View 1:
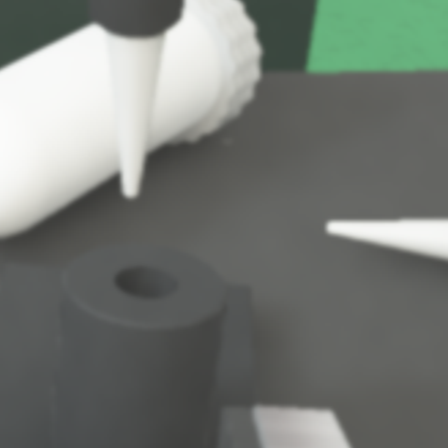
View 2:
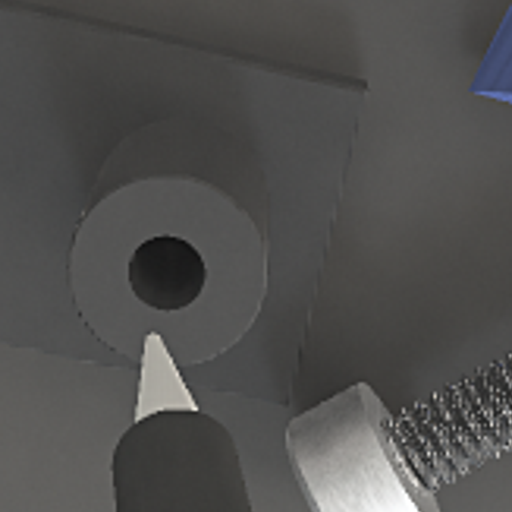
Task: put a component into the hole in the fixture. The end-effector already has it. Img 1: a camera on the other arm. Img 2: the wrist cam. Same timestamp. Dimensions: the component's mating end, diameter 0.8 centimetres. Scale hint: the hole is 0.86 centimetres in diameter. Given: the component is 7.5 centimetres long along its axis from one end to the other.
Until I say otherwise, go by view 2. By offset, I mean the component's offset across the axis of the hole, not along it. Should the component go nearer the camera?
Yes
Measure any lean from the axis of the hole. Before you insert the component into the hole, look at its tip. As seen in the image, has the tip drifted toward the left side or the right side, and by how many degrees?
The left side, 10 degrees
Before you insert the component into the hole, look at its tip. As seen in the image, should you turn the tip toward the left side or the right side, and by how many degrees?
The right side, 10 degrees
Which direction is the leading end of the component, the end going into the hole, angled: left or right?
left
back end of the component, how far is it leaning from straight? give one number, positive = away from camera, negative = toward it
+3°
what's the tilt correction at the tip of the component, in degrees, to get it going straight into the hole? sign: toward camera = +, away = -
-3°
